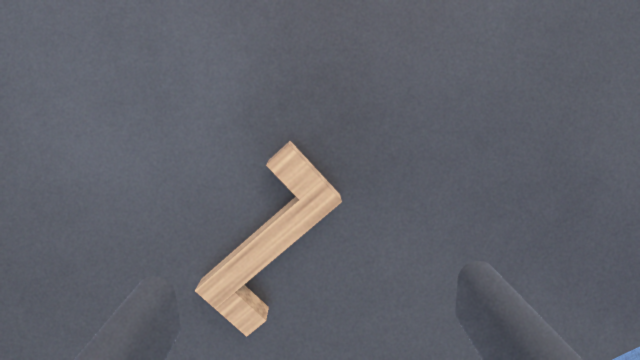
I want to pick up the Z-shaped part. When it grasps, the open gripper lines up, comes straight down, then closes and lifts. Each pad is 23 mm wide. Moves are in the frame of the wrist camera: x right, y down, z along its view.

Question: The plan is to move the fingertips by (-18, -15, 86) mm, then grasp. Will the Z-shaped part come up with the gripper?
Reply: No

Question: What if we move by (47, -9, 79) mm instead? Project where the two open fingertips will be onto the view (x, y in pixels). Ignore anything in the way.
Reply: (328, 237) and (488, 230)

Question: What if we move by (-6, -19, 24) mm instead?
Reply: (186, 233) and (414, 223)

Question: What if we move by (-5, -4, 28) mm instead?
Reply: (194, 271) and (415, 261)

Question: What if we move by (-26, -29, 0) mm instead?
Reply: (92, 212) and (370, 199)
